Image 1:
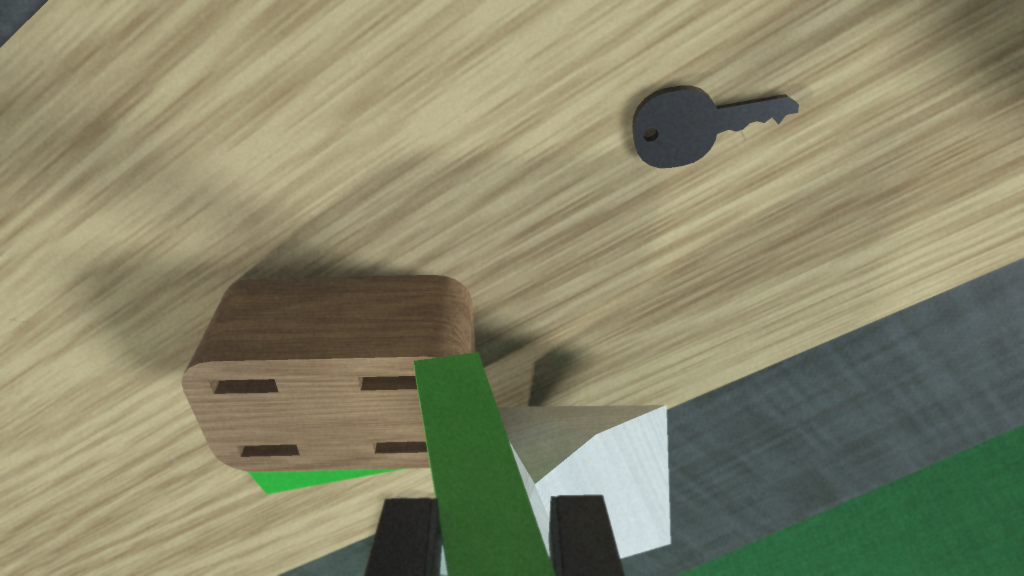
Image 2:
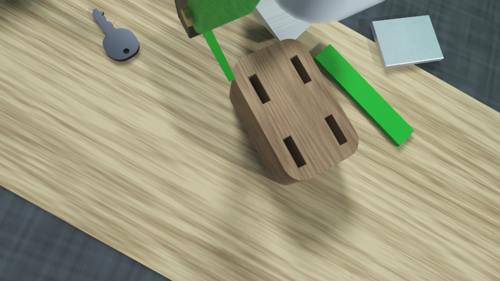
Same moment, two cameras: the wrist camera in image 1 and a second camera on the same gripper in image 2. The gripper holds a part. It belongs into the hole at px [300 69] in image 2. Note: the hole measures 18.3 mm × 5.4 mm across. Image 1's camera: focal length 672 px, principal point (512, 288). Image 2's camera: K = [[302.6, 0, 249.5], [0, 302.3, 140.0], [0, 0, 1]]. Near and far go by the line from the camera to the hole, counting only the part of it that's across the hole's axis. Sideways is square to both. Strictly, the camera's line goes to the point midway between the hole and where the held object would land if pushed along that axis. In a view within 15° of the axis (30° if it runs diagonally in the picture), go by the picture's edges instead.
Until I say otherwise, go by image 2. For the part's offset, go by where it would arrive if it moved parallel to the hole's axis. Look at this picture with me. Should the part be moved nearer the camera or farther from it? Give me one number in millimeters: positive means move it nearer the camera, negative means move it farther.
-20.4 mm
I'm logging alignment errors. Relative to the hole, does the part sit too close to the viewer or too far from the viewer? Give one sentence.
It sits too close to the viewer.
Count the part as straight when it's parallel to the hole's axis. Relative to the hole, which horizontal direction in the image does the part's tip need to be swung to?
Left
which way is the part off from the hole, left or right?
left
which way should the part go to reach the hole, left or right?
right
